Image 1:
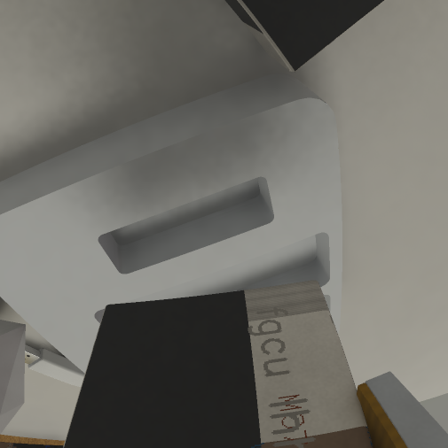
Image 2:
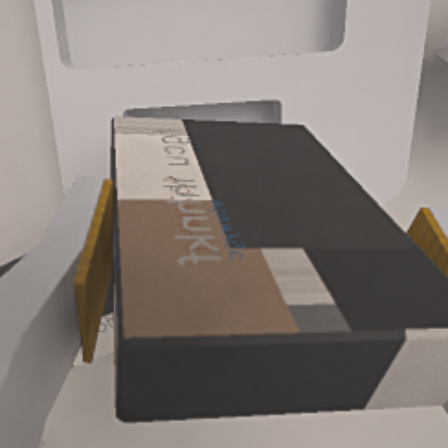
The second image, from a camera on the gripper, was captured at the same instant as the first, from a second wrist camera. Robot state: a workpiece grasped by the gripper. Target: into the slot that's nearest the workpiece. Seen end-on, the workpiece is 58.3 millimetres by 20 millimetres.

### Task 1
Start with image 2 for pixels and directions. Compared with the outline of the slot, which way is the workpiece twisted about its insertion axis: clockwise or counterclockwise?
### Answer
It's twisted clockwise.
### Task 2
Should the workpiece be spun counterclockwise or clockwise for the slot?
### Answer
Counterclockwise
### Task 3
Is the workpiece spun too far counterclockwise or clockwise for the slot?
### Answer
Clockwise
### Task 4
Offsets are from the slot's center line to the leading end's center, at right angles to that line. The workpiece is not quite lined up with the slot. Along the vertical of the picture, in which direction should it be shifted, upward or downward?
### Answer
Downward
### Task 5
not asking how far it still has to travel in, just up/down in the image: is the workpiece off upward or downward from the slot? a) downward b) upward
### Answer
b
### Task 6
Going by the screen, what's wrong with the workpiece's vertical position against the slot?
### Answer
It's high
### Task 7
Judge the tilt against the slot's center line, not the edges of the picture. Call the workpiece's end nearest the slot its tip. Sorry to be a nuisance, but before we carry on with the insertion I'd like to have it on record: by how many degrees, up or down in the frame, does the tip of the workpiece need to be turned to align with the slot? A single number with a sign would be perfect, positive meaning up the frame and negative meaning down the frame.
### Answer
-14°
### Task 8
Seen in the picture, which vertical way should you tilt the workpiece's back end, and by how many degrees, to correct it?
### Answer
Up, 14°
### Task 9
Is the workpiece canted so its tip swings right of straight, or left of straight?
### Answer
Left
